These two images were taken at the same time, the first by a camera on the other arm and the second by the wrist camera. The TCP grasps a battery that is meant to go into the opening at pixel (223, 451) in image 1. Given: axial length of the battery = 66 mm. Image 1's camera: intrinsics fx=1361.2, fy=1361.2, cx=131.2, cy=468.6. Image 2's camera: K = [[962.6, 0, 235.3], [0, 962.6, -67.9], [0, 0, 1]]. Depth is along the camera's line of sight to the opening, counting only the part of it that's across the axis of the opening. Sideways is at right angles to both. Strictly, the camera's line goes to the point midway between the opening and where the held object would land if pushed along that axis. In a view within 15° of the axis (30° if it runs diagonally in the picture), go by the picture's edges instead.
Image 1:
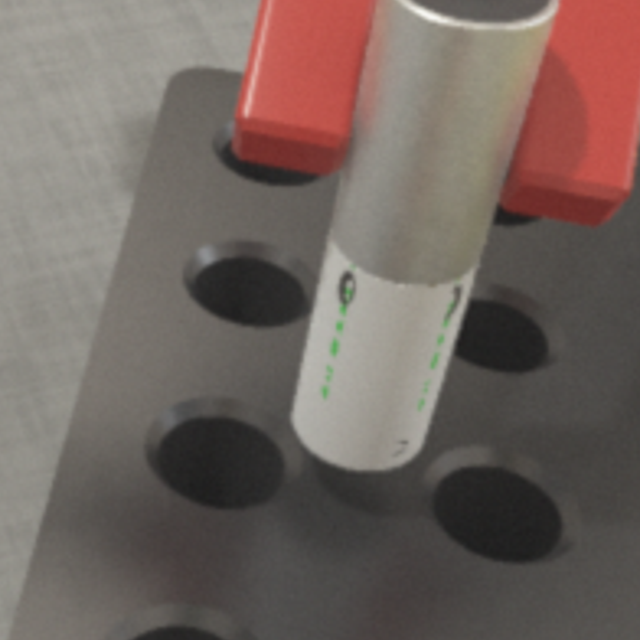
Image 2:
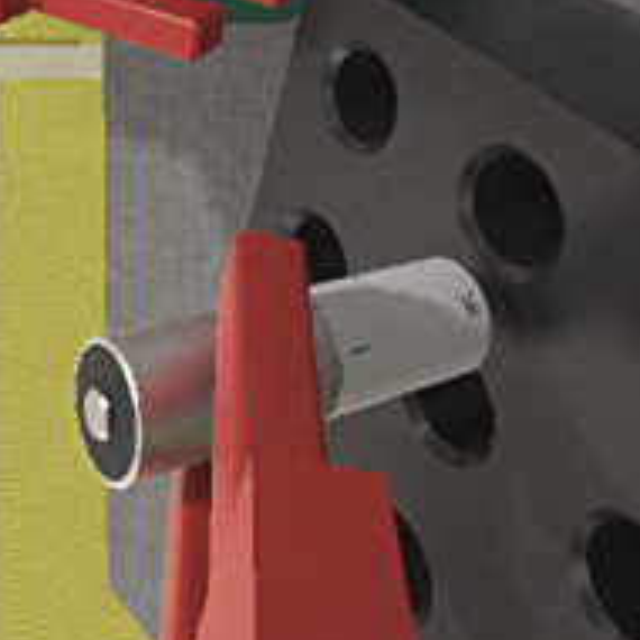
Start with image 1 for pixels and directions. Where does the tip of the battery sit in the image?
[357, 424]
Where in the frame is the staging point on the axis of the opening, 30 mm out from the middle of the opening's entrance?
[257, 286]
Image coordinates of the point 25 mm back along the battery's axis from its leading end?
[394, 283]
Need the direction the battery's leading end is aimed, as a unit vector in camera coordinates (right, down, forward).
[-0.06, 0.68, 0.73]
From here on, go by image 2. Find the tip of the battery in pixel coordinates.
[449, 313]
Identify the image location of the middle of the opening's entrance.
[508, 212]
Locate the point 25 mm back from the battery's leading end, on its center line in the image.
[337, 345]
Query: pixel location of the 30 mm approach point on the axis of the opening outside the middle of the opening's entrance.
[378, 247]
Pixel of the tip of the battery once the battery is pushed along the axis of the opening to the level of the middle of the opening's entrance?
[484, 301]
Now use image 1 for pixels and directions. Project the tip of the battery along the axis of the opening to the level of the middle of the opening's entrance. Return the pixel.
[344, 468]
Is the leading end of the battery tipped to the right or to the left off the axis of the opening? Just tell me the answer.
Right
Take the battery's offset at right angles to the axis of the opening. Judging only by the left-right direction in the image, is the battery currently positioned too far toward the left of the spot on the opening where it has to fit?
No
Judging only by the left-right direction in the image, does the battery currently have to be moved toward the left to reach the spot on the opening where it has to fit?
Yes
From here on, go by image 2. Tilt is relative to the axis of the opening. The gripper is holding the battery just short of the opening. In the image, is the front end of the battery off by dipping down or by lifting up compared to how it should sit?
down
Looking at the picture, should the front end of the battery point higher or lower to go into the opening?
higher
